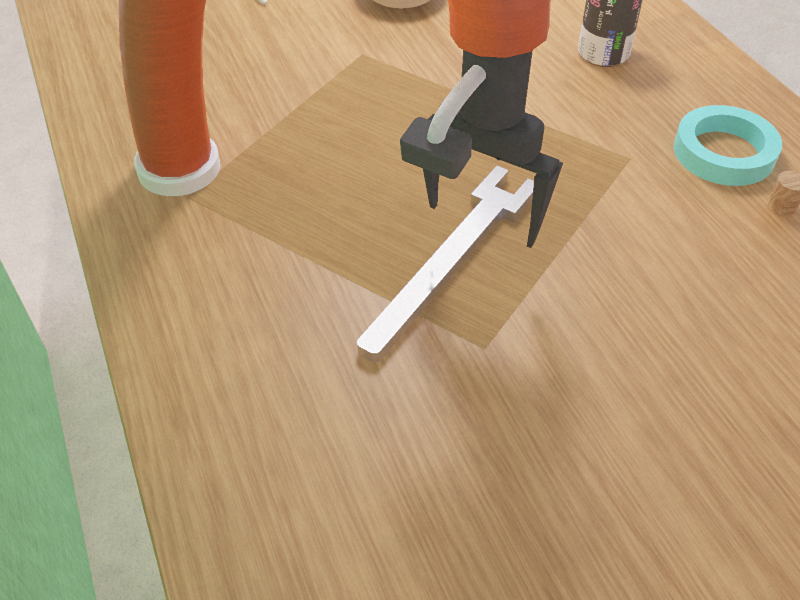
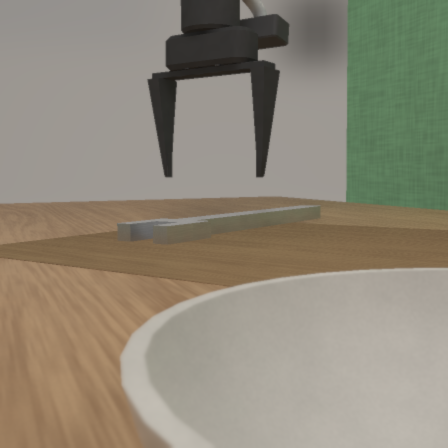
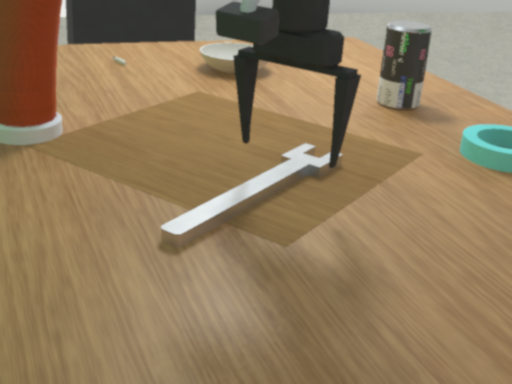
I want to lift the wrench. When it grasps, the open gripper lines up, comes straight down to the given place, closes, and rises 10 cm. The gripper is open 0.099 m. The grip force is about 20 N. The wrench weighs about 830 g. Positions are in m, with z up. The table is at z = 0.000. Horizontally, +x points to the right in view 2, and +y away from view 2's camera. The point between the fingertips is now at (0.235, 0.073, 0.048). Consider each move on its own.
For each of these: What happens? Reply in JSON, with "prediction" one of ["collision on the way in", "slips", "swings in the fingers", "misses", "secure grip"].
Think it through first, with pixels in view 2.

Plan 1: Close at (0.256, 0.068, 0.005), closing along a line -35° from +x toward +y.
Open fingertips: (193, 220) and (280, 225)
Their height above the table: 0.005 m
Way in: clear.
The fingers overlap it by 0.009 m from their tips.
Width at the pads: 0.023 m
Once gripped, the pads press on it head-on.
Weight: about 830 g
Center of mass: (236, 221), 0.002 m horizontally from the middle of where it's gripped
The pads can hold that.
Answer: {"prediction": "secure grip"}

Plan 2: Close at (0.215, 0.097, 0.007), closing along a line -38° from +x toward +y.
Open fingertips: (156, 217) and (233, 221)
Their height above the table: 0.007 m
Way in: a finger hits the wrench at (231, 214).
Answer: {"prediction": "collision on the way in"}

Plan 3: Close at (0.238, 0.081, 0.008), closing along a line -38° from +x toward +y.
Open fingertips: (177, 217) and (258, 221)
Their height above the table: 0.008 m
Way in: clear.
The fingers overlap it by 0.006 m from their tips.
Width at the pads: 0.023 m
Once gripped, the pads press on it head-on.
Weight: about 830 g
Center of mass: (236, 221), 0.001 m horizontally from the middle of where it's gripped
The pads can hold that.
Answer: {"prediction": "secure grip"}
